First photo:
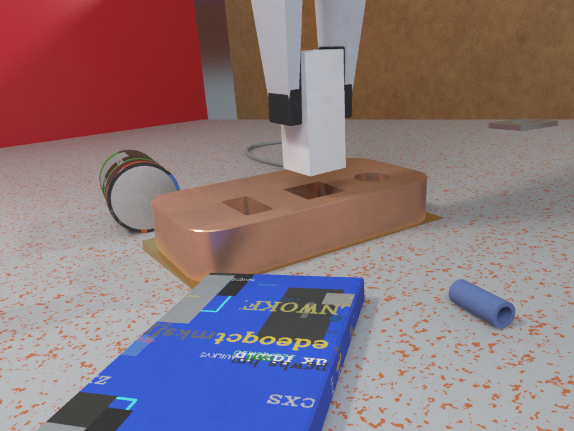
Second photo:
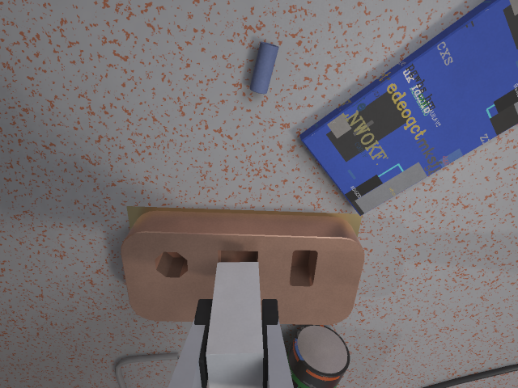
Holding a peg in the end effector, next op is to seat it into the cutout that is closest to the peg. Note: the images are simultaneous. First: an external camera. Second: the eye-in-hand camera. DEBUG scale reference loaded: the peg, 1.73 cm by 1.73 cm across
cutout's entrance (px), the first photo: (313,190)
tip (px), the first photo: (314,167)
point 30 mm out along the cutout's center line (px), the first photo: (311,114)
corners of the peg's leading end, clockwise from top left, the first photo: (283,168), (318,160), (345,167), (310,176)
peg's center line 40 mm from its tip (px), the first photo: (309,60)
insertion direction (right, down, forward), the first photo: [0.04, 0.94, 0.33]
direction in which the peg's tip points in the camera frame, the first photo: [0.06, 0.94, 0.34]
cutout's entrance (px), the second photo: (237,266)
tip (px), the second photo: (238,278)
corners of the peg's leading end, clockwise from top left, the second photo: (217,262), (258,261), (258,292), (219,293)
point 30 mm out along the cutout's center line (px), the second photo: (234,318)
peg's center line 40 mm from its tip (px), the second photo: (235,362)
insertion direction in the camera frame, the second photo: [-0.01, -0.44, 0.90]
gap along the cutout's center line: 9.5 mm
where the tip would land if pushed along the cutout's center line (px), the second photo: (239,264)
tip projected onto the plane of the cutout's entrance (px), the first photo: (314,191)

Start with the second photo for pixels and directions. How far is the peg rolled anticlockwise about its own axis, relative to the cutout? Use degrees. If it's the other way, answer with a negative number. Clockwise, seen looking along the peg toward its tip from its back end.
+3
